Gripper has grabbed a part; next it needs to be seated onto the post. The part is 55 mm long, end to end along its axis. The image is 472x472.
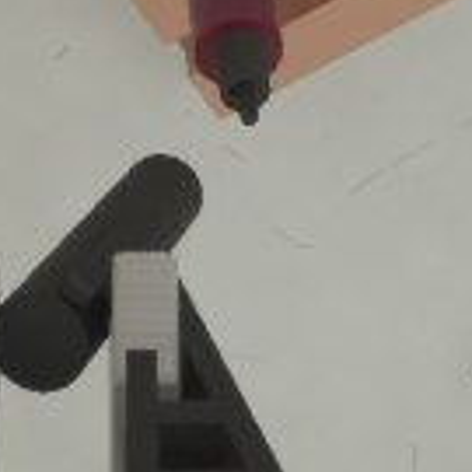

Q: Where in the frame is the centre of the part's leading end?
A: (163, 193)

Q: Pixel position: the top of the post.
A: (249, 118)

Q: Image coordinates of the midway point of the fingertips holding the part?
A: (56, 306)

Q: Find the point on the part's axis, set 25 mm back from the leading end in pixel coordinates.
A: (113, 252)

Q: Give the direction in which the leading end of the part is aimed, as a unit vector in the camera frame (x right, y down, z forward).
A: [0.24, -0.28, 0.93]

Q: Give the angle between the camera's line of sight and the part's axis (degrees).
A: 21.0

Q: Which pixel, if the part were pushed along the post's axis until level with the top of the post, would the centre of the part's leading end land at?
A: (159, 145)

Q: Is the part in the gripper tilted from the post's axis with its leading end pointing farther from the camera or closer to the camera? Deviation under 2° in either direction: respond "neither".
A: farther

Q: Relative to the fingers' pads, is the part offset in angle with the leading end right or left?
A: right

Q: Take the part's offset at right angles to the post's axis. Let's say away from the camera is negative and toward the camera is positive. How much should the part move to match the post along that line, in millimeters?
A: +2 mm

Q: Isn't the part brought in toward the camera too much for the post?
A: No

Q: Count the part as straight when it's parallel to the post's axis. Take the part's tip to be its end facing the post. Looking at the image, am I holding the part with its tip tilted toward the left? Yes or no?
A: No

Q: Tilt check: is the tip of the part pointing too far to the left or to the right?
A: right
